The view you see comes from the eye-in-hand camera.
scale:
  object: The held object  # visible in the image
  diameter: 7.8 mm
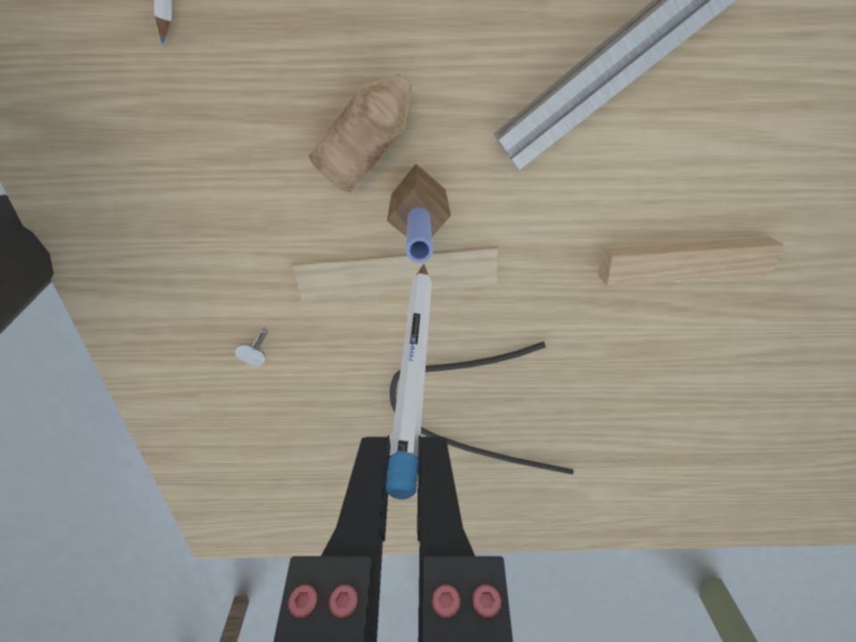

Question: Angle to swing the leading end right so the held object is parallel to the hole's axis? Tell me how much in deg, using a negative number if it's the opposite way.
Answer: -4
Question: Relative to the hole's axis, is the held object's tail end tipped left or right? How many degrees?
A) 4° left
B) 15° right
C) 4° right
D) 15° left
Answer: A
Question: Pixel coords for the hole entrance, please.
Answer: (419, 250)
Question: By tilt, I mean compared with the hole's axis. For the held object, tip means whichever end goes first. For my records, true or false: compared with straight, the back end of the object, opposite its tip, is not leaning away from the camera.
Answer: False
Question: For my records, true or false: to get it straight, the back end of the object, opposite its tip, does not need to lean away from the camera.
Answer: True
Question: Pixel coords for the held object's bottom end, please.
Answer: (423, 264)
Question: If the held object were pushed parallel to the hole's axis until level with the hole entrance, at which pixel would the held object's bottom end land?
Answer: (423, 255)
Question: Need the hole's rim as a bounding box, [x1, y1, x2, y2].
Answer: [409, 241, 429, 259]
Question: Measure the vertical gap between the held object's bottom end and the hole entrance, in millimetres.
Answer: 9.0 mm
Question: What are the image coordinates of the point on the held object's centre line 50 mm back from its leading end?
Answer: (414, 352)
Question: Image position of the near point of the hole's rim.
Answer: (419, 241)
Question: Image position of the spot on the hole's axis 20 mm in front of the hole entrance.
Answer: (419, 270)
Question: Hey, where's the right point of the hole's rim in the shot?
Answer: (429, 250)
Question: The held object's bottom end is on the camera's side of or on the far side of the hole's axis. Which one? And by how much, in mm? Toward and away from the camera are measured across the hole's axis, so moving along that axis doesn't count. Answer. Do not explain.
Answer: Far side, 2.6 mm
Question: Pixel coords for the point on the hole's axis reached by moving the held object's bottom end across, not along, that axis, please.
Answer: (419, 258)
